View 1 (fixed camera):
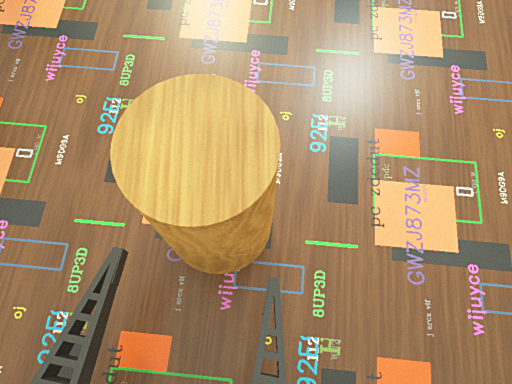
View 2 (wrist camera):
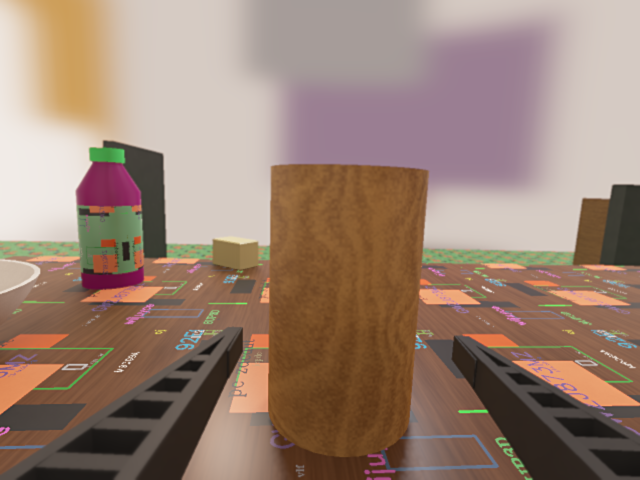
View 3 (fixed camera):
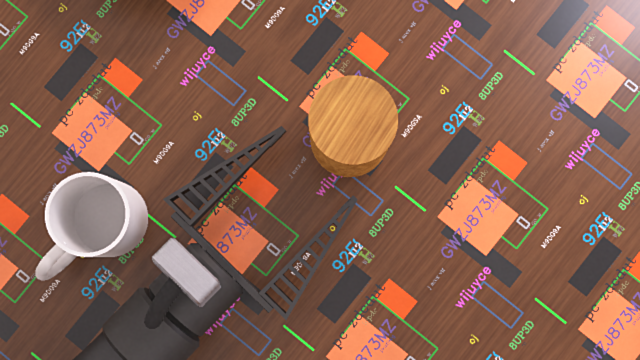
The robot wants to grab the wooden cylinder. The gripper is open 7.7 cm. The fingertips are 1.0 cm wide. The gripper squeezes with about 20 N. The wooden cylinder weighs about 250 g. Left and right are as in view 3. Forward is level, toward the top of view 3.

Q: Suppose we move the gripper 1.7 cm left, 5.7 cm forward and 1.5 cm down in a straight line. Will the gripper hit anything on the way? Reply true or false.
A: true
